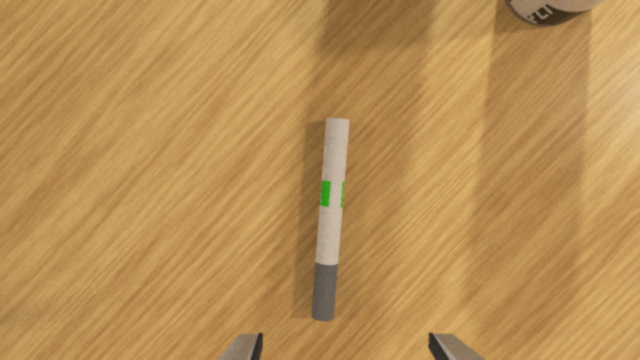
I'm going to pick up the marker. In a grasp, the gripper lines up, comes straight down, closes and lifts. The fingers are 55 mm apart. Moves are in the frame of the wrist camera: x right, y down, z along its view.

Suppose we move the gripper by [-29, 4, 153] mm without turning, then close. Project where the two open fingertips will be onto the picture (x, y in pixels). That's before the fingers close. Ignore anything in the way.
[253, 260] and [330, 260]

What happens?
A finger hits the marker on the way in.

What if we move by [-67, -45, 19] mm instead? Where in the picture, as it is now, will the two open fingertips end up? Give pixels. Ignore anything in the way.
[94, 200] and [239, 200]

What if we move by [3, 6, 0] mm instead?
[272, 358] and [437, 357]
